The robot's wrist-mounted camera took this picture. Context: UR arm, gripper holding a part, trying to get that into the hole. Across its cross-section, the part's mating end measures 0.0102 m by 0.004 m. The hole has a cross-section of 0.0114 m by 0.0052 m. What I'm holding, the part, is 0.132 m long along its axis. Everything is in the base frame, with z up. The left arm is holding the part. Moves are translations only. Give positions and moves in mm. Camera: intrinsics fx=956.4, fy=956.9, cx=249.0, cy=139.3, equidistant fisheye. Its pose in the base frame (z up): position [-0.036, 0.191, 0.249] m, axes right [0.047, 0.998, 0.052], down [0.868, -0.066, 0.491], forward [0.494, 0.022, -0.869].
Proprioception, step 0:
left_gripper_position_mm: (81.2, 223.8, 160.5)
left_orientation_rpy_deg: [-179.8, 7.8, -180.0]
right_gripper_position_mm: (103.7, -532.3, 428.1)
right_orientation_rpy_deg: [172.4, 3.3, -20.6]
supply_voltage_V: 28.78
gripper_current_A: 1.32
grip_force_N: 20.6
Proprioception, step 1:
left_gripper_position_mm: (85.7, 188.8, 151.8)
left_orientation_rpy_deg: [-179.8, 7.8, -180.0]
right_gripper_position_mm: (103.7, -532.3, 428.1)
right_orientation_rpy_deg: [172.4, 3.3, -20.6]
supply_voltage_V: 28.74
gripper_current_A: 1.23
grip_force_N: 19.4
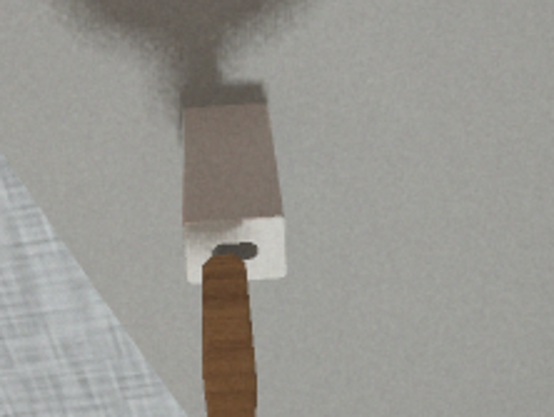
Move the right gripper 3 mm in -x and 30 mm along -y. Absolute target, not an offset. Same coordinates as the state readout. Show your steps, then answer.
Now at (103.7, -532.3, 428.1)
Move by (-3.0, -30.0, 0.0)
x: 103.7 - 3.0 = 100.7
y: -532.3 - 30.0 = -562.3
z: 428.1 + 0.0 = 428.1
Final answer: (100.7, -562.3, 428.1)

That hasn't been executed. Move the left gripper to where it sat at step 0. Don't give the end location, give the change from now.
(-4.5, 35.0, 8.7)

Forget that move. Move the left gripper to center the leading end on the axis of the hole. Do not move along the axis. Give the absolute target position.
(91.9, 191.7, 151.8)
